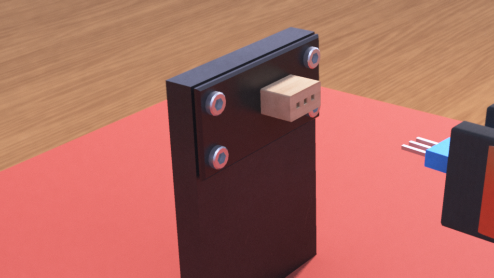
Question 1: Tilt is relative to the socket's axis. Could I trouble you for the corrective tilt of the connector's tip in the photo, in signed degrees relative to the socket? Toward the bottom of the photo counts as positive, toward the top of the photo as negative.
+2°
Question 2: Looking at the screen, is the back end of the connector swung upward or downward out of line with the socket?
downward
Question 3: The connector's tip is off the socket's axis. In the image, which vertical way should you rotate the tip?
Down
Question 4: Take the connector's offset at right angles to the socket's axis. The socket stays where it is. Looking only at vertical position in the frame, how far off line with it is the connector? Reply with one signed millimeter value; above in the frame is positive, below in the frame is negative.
-3.9 mm
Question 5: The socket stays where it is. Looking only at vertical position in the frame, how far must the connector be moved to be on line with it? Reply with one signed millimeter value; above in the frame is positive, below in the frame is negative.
+3.9 mm
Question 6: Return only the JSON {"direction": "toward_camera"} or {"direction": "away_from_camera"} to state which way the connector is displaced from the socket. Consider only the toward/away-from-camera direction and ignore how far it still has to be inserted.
{"direction": "toward_camera"}
